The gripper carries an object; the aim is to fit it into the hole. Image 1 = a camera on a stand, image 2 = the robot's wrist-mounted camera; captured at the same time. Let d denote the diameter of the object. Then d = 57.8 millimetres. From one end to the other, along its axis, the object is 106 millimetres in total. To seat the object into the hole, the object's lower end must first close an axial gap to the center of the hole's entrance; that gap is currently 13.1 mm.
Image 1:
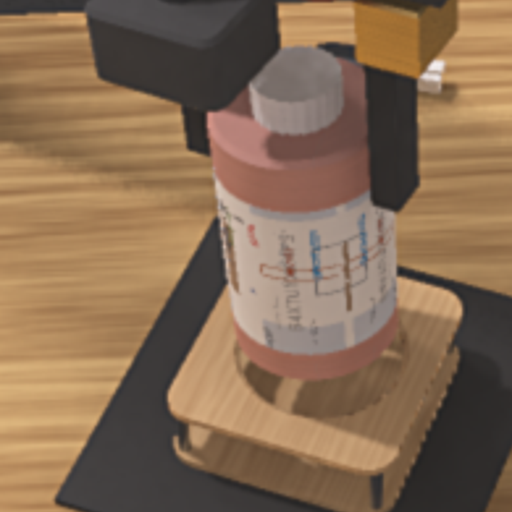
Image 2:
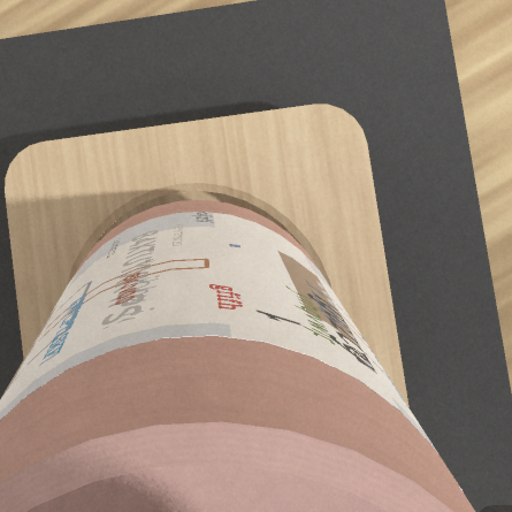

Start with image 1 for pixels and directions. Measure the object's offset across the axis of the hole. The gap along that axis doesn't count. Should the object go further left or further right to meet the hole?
right
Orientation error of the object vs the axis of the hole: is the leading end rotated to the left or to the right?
Right
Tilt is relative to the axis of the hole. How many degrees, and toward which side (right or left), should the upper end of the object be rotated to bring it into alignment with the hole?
2° to the right
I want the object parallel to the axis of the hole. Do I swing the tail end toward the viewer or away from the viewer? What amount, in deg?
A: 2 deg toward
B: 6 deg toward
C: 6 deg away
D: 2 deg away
B
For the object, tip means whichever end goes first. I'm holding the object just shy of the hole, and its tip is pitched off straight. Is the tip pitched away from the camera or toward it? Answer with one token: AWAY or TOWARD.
TOWARD
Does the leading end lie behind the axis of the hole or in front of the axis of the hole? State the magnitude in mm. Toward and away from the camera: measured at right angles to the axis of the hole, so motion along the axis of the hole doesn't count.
0.3 mm in front
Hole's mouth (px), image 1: [321, 349]
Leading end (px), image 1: [316, 326]
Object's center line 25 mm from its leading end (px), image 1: [312, 272]
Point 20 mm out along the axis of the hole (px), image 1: [320, 312]
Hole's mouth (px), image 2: [197, 322]
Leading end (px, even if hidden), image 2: [198, 336]
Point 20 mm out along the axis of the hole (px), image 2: [189, 352]
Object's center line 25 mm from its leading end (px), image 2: [199, 391]
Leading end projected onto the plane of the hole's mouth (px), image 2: [202, 318]
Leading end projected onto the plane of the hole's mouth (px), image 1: [317, 350]
